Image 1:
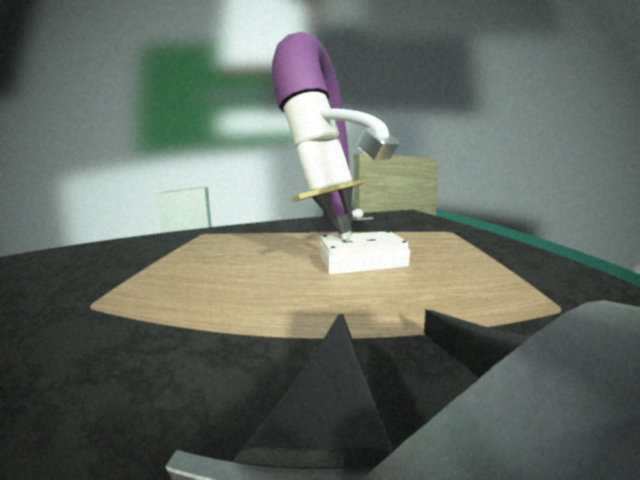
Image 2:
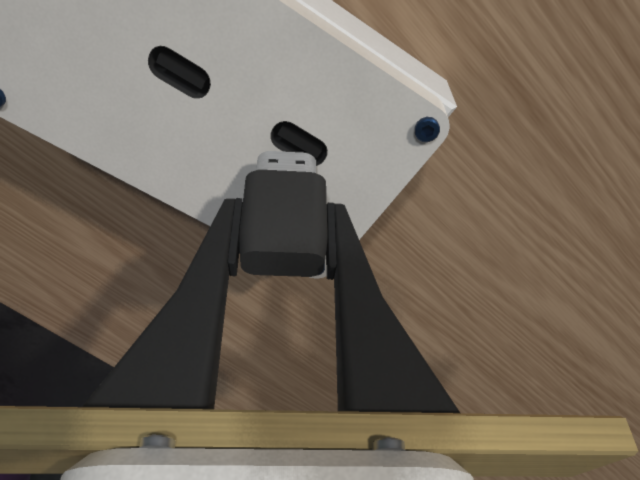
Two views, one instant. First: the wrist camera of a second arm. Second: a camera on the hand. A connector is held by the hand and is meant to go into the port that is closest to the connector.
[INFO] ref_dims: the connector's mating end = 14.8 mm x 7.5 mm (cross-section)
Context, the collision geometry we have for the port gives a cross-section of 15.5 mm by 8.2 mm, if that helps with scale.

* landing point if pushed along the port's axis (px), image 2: (289,155)
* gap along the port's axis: 4 mm
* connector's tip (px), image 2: (286,162)

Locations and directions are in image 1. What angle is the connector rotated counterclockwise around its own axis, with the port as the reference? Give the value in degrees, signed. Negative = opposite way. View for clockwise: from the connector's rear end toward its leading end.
26
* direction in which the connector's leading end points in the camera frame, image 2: [-0.01, -0.81, 0.59]
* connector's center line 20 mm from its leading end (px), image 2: (284,224)
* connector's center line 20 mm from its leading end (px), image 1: (342,223)
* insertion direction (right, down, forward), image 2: [0.10, -0.59, 0.80]

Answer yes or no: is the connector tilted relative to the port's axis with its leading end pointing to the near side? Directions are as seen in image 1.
yes

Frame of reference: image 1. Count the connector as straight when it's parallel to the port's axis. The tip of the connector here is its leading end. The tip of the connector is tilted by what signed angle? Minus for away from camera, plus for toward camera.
+8°

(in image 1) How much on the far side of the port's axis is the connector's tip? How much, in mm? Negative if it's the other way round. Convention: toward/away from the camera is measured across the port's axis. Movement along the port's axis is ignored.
4
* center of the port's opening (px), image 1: (347,241)

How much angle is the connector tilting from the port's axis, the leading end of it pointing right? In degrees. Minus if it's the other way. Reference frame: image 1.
17
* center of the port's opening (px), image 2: (299,144)
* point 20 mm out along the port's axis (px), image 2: (287,182)
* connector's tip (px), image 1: (347,237)
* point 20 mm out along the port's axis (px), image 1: (347,226)

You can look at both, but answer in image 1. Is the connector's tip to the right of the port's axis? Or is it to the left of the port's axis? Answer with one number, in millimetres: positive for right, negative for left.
0
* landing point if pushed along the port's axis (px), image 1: (347,240)
